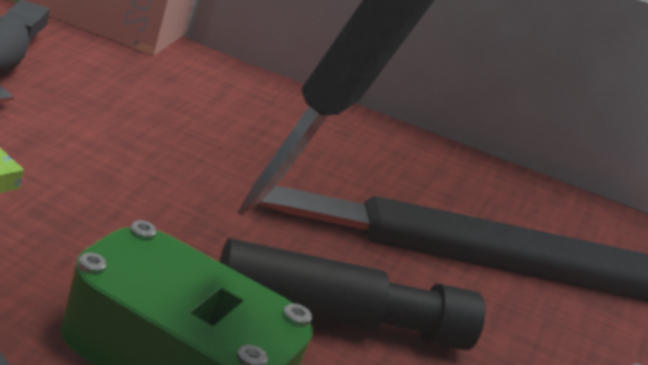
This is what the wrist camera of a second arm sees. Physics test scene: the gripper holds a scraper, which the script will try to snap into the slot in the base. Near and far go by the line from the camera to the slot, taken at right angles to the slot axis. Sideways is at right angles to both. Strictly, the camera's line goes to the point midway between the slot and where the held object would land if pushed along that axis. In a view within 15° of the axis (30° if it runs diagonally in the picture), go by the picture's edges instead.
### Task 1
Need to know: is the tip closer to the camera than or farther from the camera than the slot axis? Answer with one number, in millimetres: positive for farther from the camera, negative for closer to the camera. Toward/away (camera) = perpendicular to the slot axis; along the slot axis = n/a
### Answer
+11.5

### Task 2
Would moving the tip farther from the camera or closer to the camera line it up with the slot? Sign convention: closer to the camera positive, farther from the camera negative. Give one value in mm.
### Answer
+11.5

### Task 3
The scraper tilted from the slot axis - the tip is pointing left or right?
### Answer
left

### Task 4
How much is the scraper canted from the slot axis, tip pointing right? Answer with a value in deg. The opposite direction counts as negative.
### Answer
-14

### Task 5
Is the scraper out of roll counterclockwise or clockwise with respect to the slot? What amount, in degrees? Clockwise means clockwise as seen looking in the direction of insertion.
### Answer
0°

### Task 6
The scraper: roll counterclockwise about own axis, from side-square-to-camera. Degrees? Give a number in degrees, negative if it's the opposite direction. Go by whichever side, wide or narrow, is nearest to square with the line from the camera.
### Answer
-10

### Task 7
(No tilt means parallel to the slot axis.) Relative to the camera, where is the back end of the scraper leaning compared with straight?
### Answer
Toward the camera

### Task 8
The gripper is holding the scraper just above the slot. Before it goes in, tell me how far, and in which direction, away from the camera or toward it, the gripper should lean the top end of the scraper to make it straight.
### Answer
6 degrees, away from the camera
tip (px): (249, 206)
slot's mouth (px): (217, 305)
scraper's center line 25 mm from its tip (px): (310, 123)
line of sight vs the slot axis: 55°
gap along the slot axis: 19.9 mm
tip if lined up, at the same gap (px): (241, 232)
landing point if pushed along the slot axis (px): (225, 278)
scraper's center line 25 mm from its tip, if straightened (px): (283, 106)
